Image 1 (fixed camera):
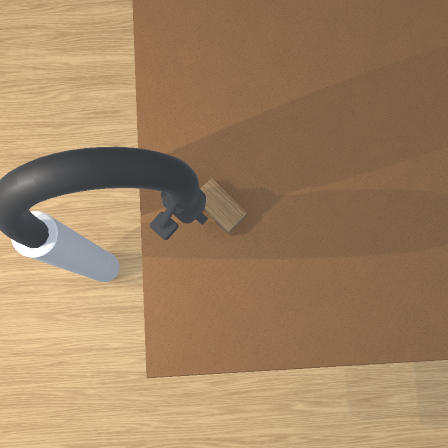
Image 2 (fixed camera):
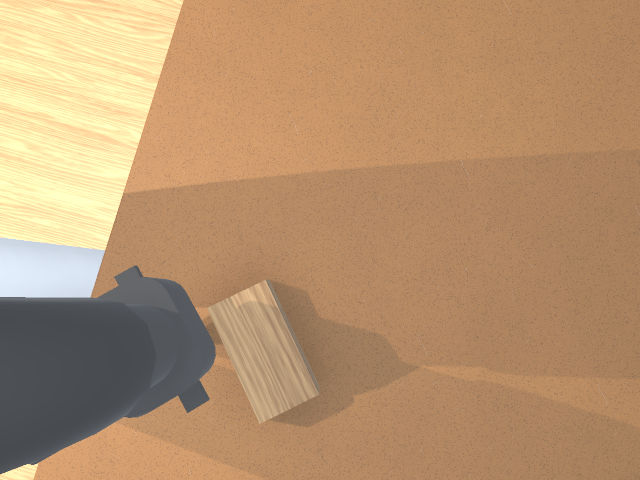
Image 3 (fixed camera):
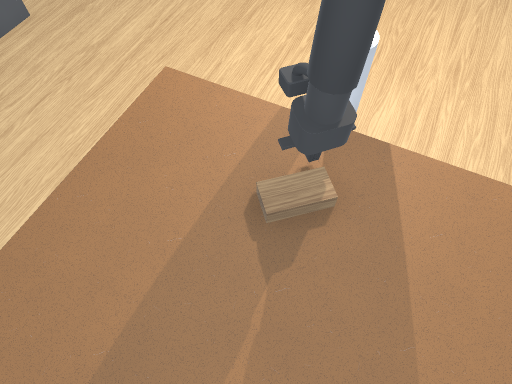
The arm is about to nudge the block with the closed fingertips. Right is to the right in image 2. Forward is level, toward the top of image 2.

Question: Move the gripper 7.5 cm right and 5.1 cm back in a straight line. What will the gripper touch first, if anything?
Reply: The block
